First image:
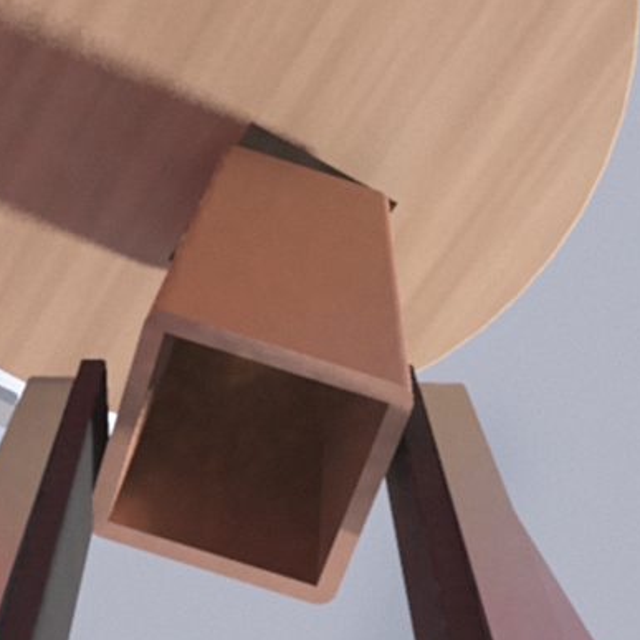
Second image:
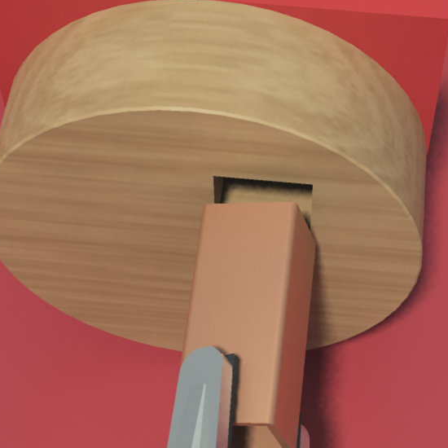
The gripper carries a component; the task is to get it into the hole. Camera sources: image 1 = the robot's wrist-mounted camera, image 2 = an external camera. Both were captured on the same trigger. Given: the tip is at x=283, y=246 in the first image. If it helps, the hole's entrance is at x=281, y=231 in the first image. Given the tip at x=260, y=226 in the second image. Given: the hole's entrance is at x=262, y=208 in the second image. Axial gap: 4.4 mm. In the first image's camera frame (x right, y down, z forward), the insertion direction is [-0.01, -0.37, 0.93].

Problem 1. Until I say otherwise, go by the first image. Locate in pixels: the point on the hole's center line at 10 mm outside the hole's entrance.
x=285, y=266
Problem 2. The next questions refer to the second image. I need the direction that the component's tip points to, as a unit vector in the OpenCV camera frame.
[0.10, -0.88, 0.47]
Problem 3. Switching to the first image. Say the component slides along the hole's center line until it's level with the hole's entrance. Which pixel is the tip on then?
x=281, y=231
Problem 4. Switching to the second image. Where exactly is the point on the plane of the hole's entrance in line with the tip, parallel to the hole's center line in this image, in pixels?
x=262, y=208
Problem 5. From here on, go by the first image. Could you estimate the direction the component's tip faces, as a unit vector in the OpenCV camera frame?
[0.09, -0.31, 0.95]
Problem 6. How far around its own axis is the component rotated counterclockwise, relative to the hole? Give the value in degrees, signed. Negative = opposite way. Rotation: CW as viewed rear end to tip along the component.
14
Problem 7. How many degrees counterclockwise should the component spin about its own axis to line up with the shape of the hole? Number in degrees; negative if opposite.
-14
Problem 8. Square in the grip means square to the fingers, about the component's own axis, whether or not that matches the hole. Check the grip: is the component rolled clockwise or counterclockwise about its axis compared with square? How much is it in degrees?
16° clockwise
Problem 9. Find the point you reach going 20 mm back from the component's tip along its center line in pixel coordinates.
x=270, y=316
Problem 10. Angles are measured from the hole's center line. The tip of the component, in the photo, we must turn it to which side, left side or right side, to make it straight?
left
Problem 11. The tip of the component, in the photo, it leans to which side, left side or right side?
right
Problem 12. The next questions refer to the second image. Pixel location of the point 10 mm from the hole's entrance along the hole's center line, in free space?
x=257, y=248
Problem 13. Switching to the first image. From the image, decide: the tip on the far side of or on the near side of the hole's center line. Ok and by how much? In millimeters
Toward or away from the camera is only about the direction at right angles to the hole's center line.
0 mm
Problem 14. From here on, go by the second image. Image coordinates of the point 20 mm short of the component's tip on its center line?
x=250, y=313
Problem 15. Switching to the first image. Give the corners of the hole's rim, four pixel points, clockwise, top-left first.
x=251, y=121, x=398, y=203, x=309, y=332, x=167, y=259
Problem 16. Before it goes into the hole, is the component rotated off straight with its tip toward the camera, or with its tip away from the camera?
It's rotated with its tip away from the camera.
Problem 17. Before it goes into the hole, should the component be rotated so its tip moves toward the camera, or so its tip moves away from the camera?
It should be rotated so its tip moves toward the camera.
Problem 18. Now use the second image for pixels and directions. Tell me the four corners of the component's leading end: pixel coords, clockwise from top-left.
x=201, y=204, x=296, y=201, x=317, y=246, x=227, y=248
